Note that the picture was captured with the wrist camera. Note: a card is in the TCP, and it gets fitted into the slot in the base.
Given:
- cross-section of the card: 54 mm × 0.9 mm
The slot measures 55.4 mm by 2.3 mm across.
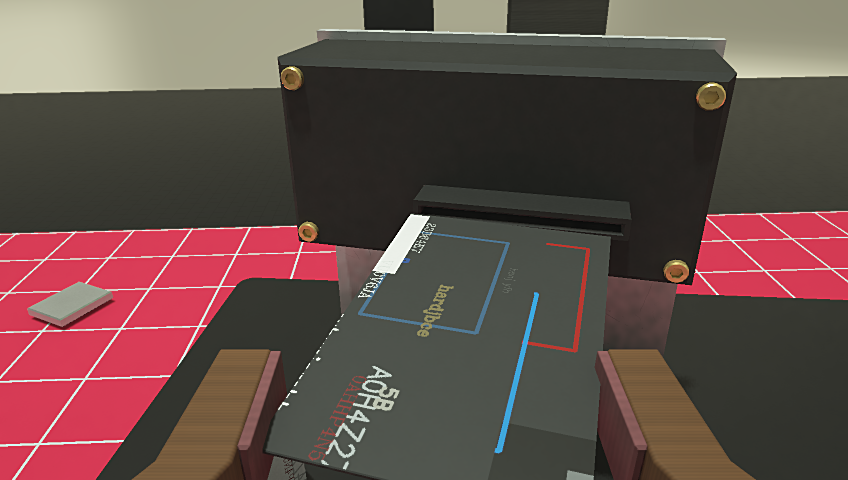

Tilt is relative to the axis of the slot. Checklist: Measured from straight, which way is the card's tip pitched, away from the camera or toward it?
The tip is pitched 4° toward the camera.
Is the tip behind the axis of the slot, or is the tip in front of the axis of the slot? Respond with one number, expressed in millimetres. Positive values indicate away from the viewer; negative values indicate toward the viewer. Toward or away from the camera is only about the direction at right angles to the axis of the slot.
0.5
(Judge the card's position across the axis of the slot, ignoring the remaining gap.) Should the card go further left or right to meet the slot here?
right
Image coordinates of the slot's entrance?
[517, 219]
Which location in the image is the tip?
[506, 225]
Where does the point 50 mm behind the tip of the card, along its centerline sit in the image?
[463, 341]
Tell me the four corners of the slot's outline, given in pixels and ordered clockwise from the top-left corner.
[420, 207], [621, 225], [620, 233], [420, 214]
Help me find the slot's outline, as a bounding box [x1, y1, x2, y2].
[420, 207, 621, 233]
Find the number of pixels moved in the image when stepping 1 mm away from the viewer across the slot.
3.3
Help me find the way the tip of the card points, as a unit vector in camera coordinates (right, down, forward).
[0.29, -0.49, 0.83]
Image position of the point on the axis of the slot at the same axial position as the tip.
[515, 226]
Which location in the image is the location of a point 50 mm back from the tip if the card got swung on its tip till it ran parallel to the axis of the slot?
[472, 329]
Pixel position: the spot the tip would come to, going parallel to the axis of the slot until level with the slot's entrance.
[509, 219]
